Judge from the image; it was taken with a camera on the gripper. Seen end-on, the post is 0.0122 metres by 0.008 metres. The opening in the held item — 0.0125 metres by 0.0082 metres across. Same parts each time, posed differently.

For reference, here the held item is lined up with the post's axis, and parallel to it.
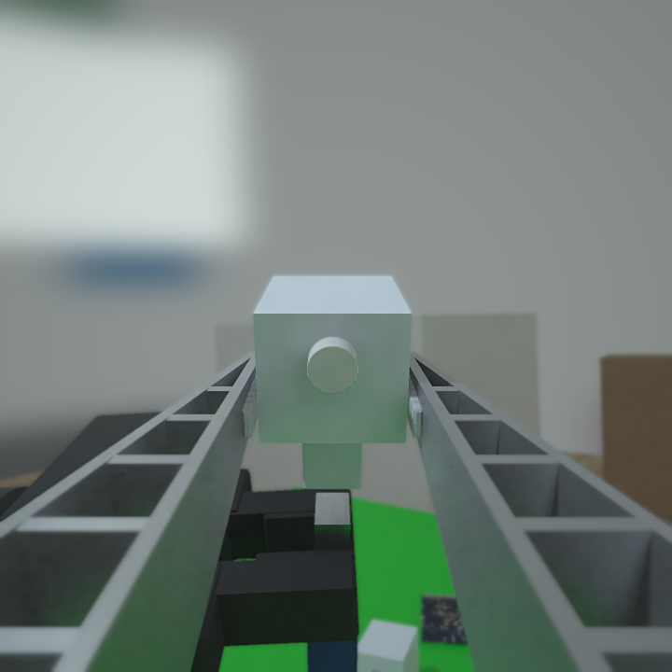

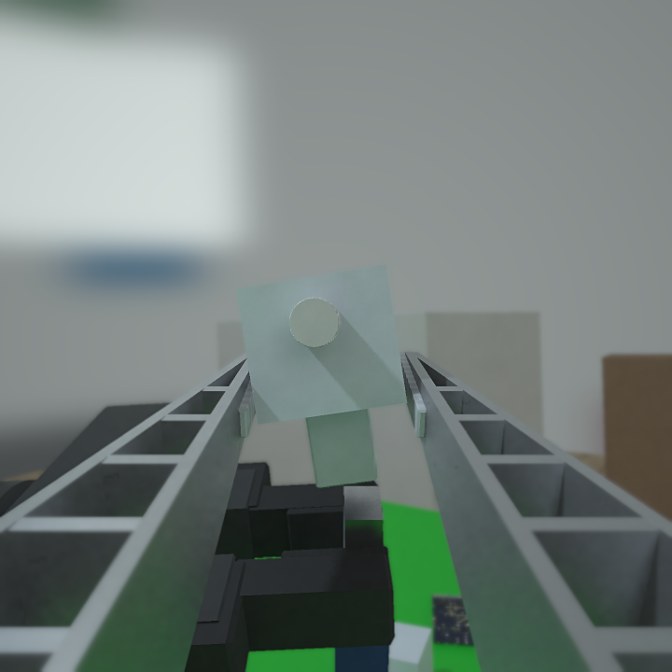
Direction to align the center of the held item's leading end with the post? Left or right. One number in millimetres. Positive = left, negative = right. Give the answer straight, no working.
-3

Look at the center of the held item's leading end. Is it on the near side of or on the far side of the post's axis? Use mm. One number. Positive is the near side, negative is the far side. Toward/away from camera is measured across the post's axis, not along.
0

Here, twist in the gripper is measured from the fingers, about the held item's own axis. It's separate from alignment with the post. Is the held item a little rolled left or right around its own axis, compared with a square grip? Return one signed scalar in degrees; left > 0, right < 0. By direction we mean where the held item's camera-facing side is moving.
+4
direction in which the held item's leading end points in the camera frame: [0.15, 0.99, 0.01]

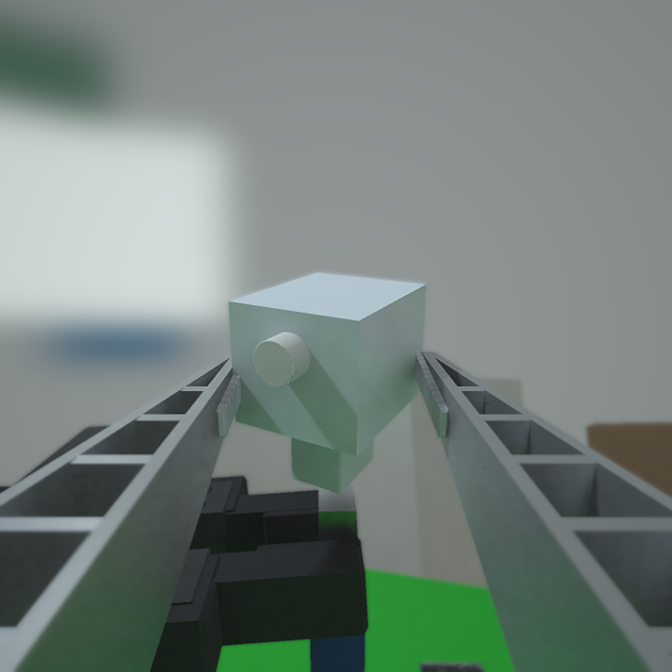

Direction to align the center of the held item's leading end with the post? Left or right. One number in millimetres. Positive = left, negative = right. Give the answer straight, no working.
-1

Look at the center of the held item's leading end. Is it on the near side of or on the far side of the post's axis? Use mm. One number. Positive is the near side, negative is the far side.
-3

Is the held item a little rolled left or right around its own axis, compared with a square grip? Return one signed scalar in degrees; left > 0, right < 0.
+29
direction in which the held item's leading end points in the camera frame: [0.00, 0.95, 0.30]

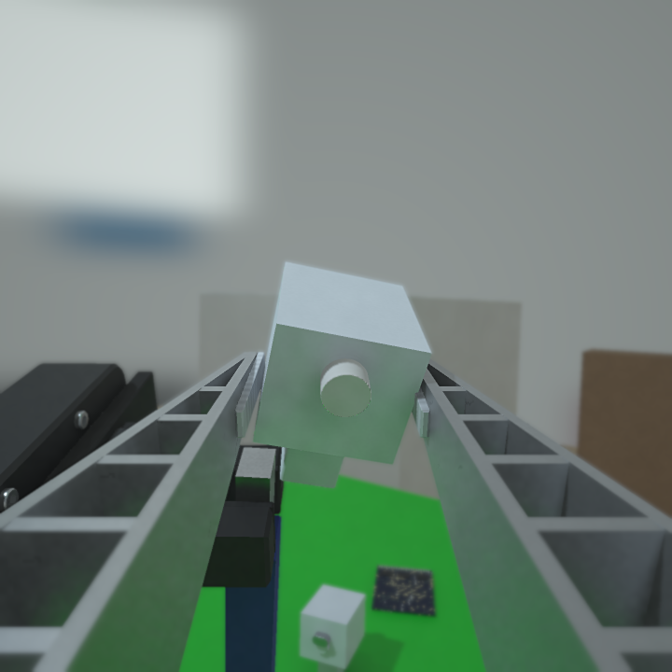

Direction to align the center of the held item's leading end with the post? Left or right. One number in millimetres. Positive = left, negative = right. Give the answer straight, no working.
+12

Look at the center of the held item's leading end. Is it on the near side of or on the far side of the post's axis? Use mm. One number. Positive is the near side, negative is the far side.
+3

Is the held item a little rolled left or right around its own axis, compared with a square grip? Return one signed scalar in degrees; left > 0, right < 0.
-2
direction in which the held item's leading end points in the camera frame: [-0.22, 0.88, 0.42]

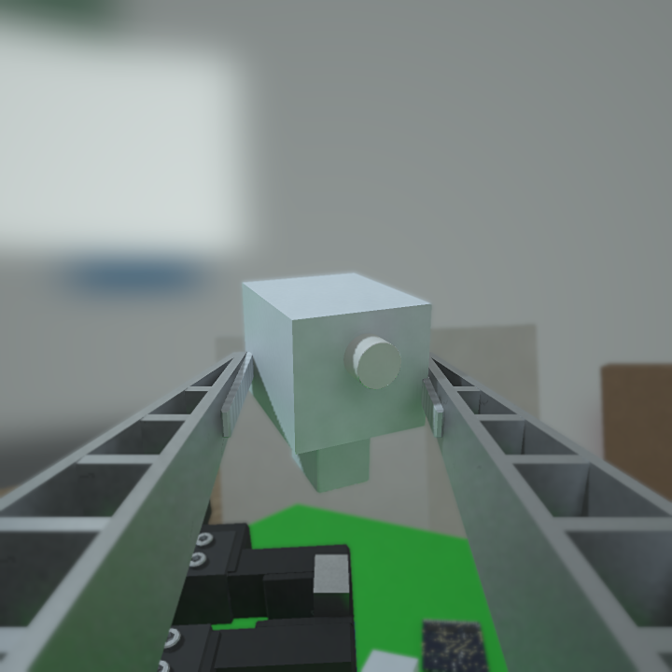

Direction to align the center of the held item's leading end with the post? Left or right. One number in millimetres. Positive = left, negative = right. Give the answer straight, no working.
0

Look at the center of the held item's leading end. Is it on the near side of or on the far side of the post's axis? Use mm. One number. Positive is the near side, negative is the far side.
-4

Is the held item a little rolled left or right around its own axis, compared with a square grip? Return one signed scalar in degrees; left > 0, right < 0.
-24
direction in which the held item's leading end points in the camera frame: [0.00, 0.95, 0.30]

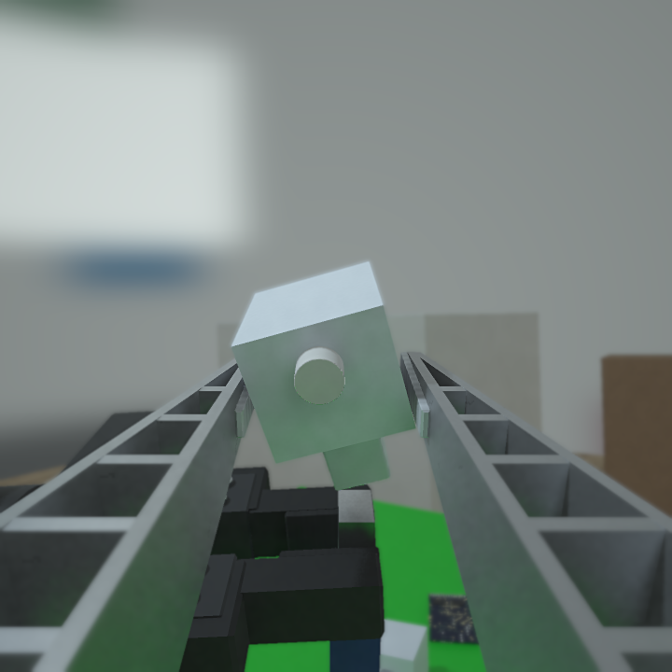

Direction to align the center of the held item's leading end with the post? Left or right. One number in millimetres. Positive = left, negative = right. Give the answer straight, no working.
+1

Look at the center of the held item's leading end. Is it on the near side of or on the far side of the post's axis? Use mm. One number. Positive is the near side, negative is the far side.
-2

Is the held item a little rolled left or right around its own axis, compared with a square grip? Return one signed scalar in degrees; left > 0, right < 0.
0
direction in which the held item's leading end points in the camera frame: [0.28, 0.90, 0.34]

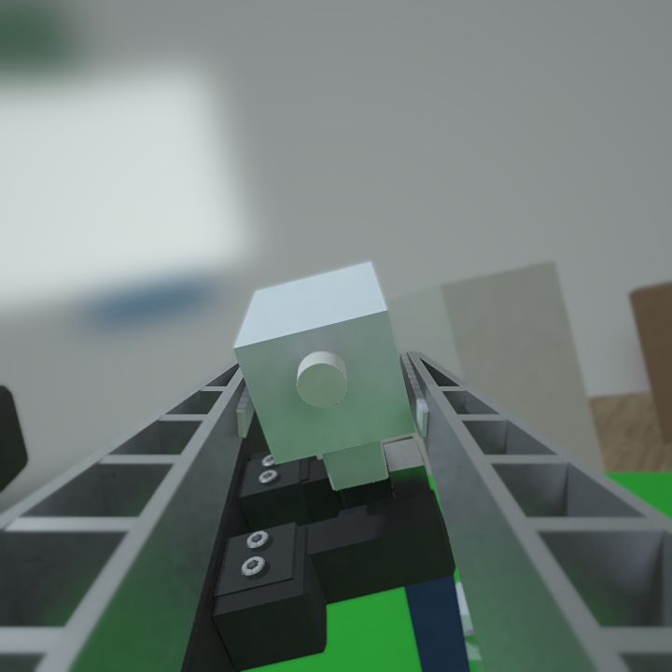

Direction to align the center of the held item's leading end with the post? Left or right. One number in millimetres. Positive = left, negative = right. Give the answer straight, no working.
-10

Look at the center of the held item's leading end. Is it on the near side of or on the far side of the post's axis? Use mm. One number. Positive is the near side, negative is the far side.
+1

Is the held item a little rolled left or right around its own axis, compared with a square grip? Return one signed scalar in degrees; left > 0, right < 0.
-1
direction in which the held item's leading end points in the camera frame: [0.25, 0.89, 0.37]

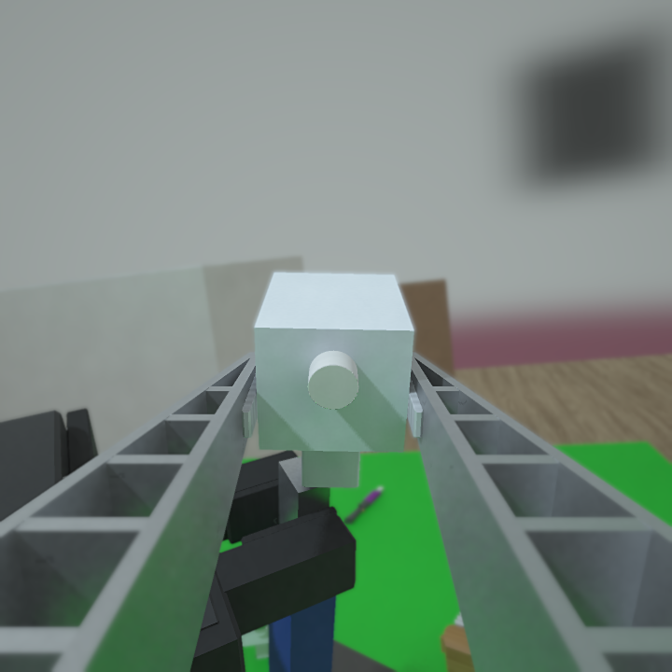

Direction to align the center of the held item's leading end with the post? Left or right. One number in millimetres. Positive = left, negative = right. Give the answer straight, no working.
+6

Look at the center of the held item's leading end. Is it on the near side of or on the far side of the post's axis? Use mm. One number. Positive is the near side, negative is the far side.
-1

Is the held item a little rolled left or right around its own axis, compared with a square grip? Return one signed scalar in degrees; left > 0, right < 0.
0
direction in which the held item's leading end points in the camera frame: [-0.02, 0.92, 0.39]
